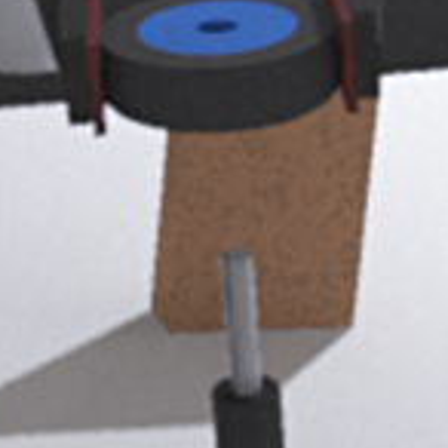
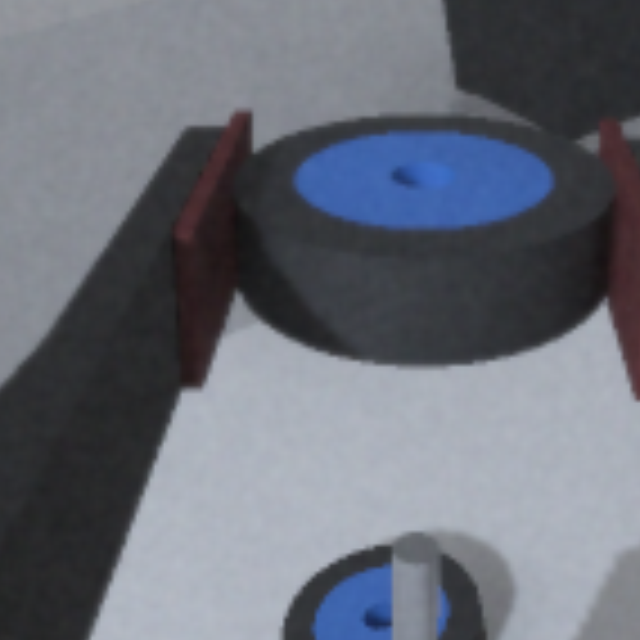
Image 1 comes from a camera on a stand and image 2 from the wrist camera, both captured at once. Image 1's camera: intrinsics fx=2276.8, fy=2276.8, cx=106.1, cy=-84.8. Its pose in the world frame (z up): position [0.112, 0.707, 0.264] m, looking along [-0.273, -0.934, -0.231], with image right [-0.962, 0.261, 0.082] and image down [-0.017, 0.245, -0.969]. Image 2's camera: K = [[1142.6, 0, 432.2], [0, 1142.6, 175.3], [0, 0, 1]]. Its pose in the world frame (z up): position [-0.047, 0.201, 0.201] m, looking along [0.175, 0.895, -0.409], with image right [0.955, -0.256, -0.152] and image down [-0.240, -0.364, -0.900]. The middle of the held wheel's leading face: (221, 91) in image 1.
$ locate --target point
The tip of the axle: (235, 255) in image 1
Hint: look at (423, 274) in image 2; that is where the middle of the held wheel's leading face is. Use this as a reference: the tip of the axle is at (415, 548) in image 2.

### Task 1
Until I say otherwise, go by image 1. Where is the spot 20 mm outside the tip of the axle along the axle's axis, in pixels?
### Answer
(227, 160)

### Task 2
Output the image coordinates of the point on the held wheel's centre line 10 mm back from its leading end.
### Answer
(218, 41)

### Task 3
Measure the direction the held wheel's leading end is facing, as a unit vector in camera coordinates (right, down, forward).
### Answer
[0.07, 0.96, 0.28]

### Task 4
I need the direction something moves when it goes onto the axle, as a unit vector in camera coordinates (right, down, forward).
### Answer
[0.09, 0.96, 0.28]

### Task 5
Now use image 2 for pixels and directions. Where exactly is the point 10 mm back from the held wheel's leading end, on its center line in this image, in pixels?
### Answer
(423, 197)

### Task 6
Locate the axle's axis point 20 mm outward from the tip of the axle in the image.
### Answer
(418, 415)

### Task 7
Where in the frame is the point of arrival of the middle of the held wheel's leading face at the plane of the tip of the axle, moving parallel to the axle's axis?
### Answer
(419, 519)

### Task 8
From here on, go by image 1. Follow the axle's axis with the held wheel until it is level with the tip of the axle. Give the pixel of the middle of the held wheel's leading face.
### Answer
(235, 267)

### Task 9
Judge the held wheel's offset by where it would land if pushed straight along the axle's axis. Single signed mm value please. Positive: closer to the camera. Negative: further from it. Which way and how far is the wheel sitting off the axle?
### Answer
6

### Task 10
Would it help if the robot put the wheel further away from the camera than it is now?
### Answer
Yes
